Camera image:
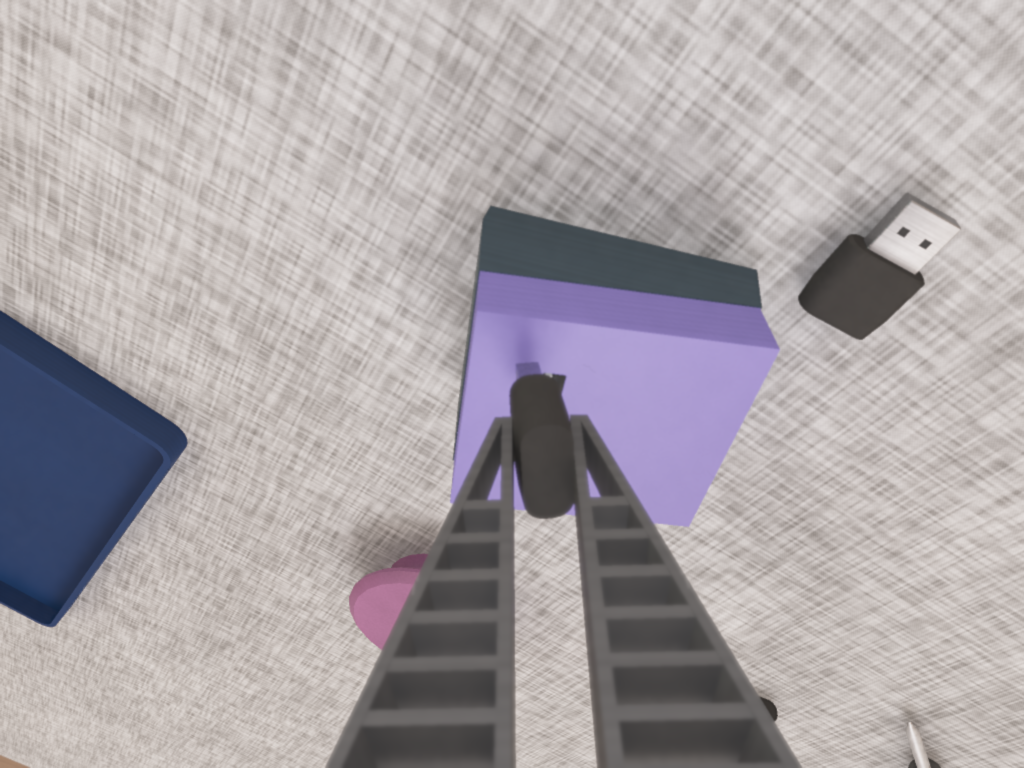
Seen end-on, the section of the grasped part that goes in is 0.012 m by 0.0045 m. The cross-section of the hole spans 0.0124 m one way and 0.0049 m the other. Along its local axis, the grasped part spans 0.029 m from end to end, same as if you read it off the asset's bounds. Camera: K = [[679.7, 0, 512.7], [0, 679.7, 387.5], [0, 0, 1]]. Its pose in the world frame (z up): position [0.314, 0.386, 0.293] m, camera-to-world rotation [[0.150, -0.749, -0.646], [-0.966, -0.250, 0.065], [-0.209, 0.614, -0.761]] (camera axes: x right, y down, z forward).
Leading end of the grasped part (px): (528, 390)
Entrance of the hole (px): (549, 396)
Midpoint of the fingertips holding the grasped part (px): (541, 432)
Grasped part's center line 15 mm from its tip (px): (537, 428)
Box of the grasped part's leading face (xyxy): [515, 361, 540, 418]
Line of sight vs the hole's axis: 41.6 deg
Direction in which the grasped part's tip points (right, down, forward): [-0.09, -0.44, 0.89]
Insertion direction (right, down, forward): [0.00, -0.65, 0.76]
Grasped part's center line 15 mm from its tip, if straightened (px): (529, 445)
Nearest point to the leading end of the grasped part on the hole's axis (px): (550, 412)
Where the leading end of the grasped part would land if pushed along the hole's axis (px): (527, 374)
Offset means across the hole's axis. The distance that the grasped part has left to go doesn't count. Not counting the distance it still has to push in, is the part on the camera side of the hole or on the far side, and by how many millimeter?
On the camera side, 6.2 mm.
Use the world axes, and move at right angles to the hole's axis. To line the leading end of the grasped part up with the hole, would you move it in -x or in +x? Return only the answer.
-x
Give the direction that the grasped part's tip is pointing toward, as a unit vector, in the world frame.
[-0.26, 0.25, -0.93]
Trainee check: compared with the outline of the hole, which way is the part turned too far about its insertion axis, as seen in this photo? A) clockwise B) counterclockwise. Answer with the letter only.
B
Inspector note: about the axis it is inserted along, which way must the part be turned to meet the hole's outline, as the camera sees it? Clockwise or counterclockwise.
clockwise
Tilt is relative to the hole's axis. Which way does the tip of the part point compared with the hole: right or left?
Left
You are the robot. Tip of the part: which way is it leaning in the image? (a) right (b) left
b
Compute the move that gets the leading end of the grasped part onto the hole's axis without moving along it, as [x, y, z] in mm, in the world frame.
[-5.2, -5.2, -1.1]
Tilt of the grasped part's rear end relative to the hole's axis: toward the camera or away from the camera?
Toward
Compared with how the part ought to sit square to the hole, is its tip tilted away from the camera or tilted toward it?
Away from the camera
